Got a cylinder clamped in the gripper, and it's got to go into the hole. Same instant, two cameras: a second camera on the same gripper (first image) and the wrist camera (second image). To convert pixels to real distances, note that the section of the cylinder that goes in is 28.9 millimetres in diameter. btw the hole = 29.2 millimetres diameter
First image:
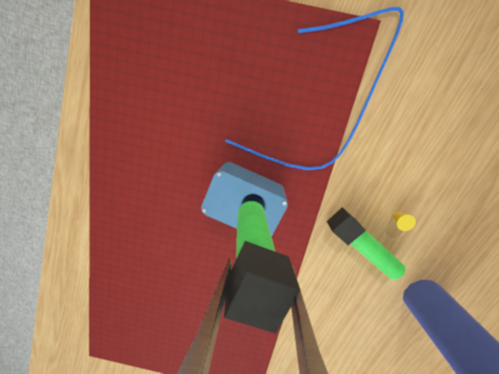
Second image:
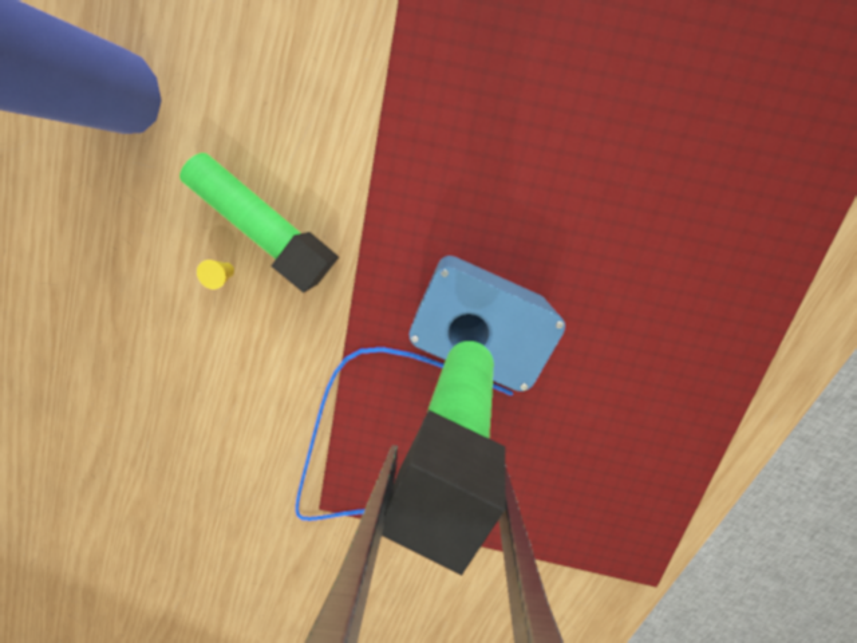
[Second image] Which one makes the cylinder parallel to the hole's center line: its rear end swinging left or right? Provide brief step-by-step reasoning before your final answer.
Tip at [469, 363]
50 mm back along its center line: [461, 405]
If it were straight, that would be at [472, 404]
The difference has a component of 11.7 px left
At about 2.06 px/mm, that's 11.7 / 2.06 = 5.7 mm
Its rear end leans asin(5.7 / 50) = 7° that way, so its tip points right
Answer: right
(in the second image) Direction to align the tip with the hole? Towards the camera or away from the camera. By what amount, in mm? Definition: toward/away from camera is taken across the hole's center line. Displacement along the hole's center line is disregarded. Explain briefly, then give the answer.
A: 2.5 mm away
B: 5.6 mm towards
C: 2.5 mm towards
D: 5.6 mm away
The second image: tip at [469, 363], hole at [468, 334]
The first image: tip at [251, 214], hole at [253, 205]
Let g be the gap along the axis, d the offset away from the second image's camera, and s the offset to the right in the second image
s ≈ -0.6 mm
In the second image it looks 17.8 mm out along the axis: 0.33 g + 0.94 d = 17.8
In the first image it looks 9.3 mm out along the axis: 0.38 g - 0.9 d + 0.22 s = 9.3
Solving: g = 38.0 mm, d = 5.6 mm
Answer: B
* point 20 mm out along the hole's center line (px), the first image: [252, 211]
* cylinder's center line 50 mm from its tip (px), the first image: [253, 237]
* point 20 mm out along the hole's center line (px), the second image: [469, 344]
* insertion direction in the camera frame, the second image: [0.08, -0.28, 0.96]
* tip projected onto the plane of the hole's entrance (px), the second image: [468, 341]
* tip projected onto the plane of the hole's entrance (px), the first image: [253, 201]
